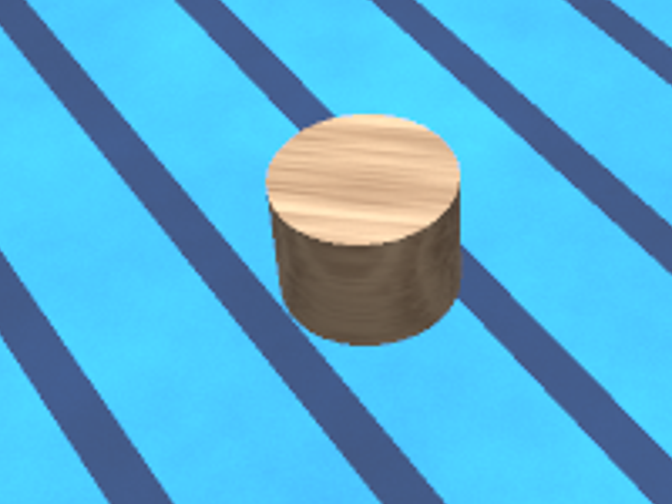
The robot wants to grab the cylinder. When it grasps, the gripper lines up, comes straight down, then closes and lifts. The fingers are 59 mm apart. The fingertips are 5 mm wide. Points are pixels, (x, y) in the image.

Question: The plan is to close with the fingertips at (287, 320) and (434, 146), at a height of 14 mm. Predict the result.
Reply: It's held firmly, and lifts cleanly.
